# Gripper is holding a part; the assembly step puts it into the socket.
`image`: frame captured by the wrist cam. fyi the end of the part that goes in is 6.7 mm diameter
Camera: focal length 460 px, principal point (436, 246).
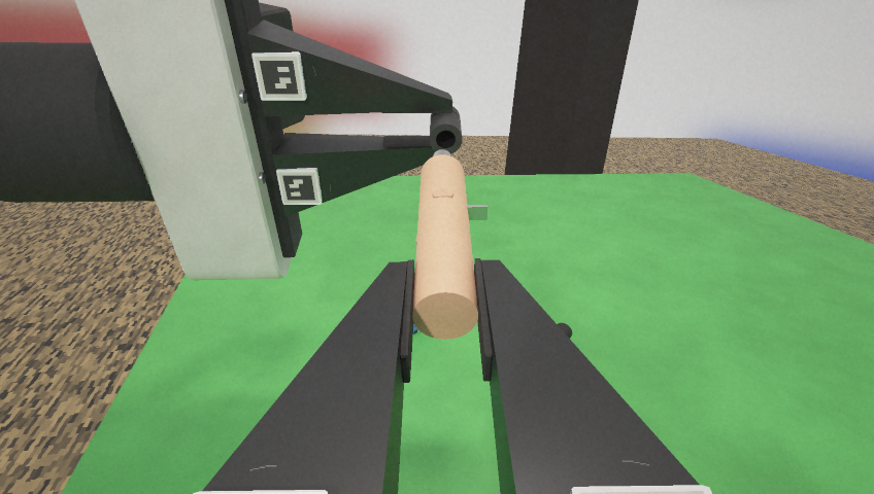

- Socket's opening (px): (445, 139)
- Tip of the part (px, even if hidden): (442, 156)
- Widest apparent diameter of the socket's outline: 19 px
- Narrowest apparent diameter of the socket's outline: 18 px
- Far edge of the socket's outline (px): (446, 148)
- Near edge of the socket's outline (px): (445, 130)
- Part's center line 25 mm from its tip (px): (442, 190)
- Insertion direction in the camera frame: [0.00, -0.60, 0.80]
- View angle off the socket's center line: 23°
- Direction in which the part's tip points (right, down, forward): [0.00, -0.60, 0.80]
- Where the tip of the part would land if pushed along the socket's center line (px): (441, 130)
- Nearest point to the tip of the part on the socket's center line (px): (446, 165)
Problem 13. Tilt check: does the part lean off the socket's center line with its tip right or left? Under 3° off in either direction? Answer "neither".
neither
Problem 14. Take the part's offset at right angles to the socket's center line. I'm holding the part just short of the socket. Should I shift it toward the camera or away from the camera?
I should shift it away from the camera.
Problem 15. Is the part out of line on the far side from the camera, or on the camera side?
On the camera side, 3.9 mm.
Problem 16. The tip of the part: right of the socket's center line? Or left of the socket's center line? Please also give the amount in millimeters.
1.5 mm left
